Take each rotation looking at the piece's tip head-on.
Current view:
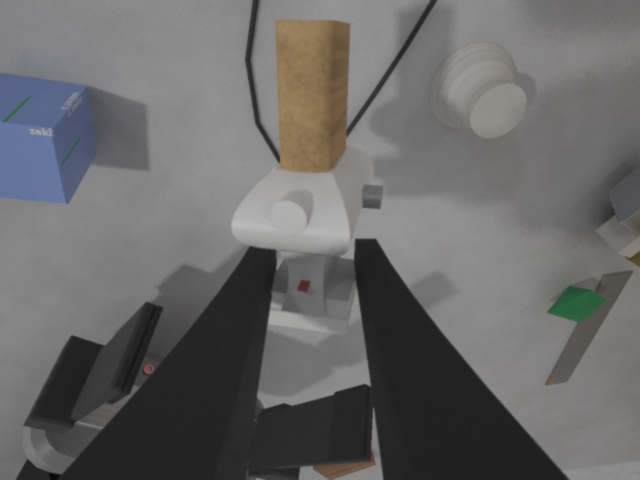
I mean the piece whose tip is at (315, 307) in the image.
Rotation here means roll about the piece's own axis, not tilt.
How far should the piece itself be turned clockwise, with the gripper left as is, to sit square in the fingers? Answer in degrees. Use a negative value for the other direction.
+12
